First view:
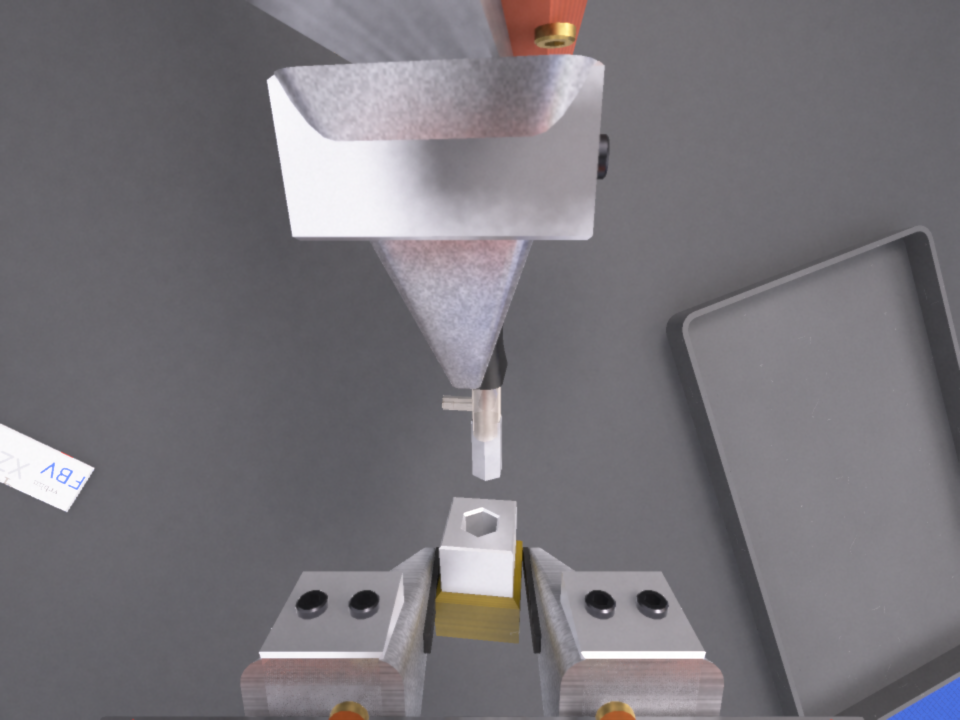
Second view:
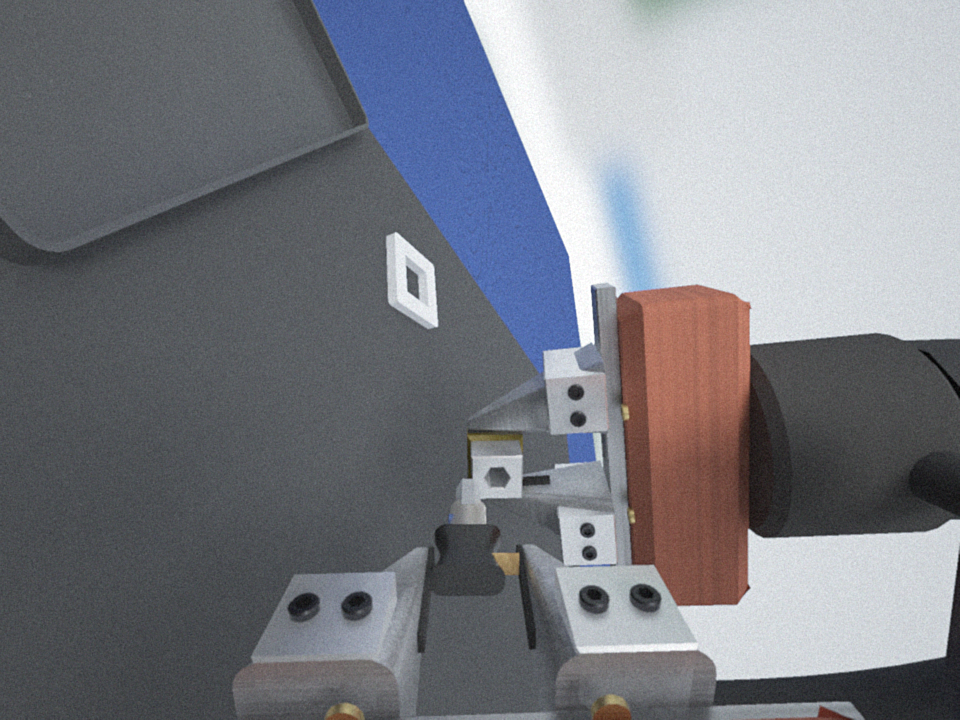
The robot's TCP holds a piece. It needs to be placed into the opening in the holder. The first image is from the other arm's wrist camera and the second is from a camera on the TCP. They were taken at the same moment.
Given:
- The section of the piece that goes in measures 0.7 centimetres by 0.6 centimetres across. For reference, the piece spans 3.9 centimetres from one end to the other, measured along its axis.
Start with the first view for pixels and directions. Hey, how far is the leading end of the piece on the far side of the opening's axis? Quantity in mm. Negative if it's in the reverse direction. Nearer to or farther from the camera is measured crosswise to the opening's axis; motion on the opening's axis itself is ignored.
+8.7
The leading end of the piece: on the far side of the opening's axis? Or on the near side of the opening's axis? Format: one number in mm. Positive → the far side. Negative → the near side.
+8.7
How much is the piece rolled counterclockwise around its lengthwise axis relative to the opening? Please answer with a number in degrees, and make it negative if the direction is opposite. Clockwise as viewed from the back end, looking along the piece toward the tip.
-2
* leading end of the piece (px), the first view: (487, 471)
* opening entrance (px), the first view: (480, 521)
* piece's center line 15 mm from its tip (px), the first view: (486, 411)
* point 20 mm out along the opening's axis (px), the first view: (478, 439)
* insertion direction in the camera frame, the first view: [0.02, 0.93, 0.37]
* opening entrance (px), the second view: (497, 478)
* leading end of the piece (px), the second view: (468, 487)
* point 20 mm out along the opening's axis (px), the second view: (501, 515)
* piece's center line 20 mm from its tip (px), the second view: (467, 528)
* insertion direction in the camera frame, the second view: [-0.02, -0.24, 0.97]
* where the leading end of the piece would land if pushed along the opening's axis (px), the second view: (468, 477)
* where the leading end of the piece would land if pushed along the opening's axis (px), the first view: (487, 495)
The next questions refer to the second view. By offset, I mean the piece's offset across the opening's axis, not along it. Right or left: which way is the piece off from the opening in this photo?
It's off to the left.
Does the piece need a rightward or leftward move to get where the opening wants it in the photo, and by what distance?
Rightward, 8.8 mm
